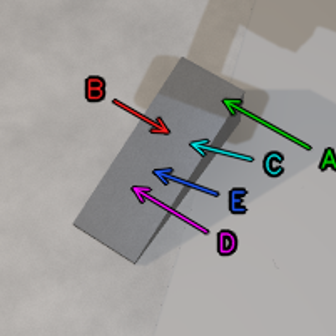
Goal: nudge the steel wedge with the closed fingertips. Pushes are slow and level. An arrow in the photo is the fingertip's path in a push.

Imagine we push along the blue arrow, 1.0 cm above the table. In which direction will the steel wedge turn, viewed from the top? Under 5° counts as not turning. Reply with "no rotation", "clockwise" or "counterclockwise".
clockwise
